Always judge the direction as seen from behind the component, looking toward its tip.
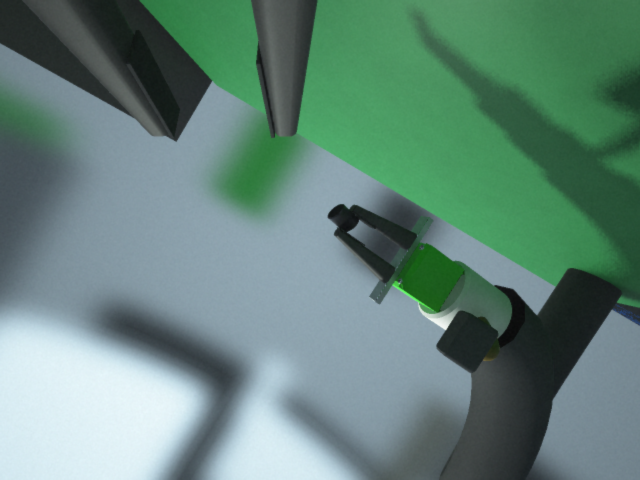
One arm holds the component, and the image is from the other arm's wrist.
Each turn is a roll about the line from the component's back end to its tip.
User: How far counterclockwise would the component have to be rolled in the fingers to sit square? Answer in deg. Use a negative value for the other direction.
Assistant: -22
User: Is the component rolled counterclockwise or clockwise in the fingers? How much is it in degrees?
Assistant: Counterclockwise, 22 degrees
